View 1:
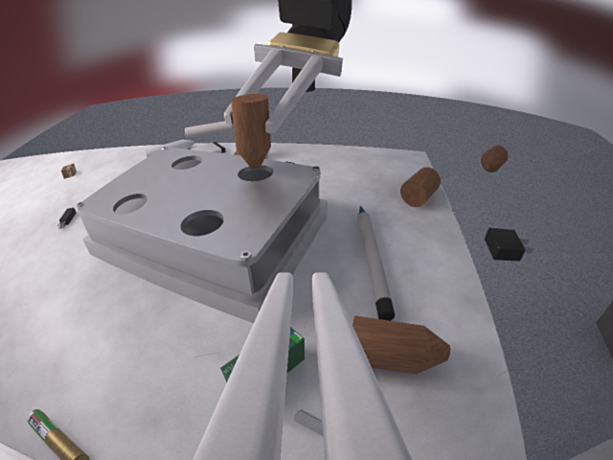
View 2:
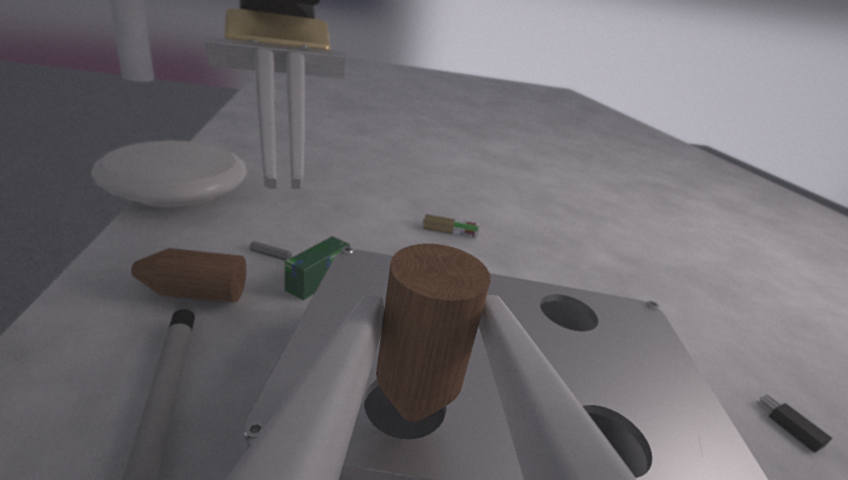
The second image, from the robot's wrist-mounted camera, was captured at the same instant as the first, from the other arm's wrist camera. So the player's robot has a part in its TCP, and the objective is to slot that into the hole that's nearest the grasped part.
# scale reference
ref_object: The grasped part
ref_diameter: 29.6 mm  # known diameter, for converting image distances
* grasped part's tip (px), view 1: (255, 165)
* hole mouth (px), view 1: (255, 172)
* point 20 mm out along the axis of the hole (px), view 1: (253, 151)
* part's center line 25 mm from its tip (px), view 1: (252, 139)
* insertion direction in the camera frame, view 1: [0.01, 0.79, 0.61]
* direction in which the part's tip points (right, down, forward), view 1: [0.01, 0.79, 0.61]
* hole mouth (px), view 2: (405, 402)
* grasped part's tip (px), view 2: (412, 409)
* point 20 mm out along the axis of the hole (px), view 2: (412, 363)
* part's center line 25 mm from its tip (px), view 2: (422, 358)
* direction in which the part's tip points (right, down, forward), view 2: [-0.16, 0.86, 0.48]
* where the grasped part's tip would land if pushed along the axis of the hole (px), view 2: (411, 416)
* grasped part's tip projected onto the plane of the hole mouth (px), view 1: (255, 169)
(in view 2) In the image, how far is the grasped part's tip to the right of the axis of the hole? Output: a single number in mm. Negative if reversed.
3.1
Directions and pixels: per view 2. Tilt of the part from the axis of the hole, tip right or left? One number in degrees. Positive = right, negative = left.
0
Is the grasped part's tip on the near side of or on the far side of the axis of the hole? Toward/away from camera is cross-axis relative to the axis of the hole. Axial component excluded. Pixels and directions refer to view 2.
near side
